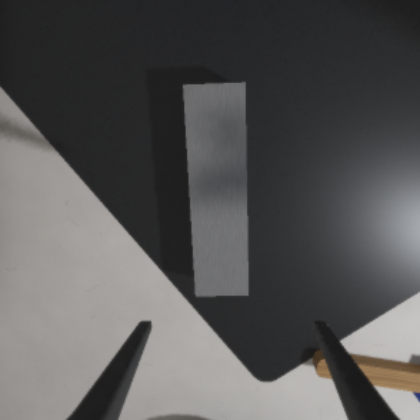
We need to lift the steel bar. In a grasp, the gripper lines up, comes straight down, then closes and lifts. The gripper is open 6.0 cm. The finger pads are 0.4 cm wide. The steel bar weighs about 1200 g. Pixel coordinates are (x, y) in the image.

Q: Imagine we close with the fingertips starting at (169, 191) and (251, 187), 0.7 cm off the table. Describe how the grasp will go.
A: It's held firmly, and lifts cleanly.
